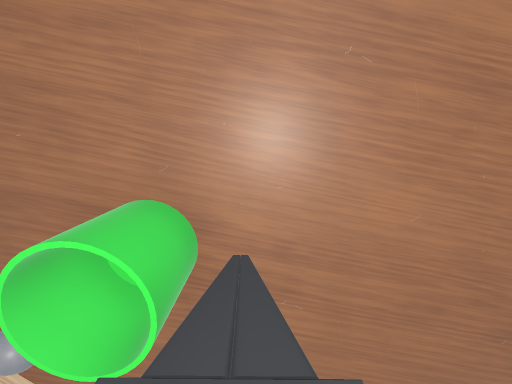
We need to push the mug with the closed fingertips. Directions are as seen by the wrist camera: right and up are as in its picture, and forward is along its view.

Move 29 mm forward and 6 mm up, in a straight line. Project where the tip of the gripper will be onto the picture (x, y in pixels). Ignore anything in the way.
[244, 243]

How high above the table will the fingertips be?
41 mm

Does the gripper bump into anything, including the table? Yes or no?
No

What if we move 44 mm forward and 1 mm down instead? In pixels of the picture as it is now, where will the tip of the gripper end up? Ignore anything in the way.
[244, 248]

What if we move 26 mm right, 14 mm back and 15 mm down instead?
[288, 301]

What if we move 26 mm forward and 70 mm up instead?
[243, 153]

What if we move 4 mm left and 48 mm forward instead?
[239, 245]

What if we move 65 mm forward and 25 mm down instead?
[246, 269]

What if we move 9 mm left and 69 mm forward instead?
[236, 239]

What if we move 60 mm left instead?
[139, 264]
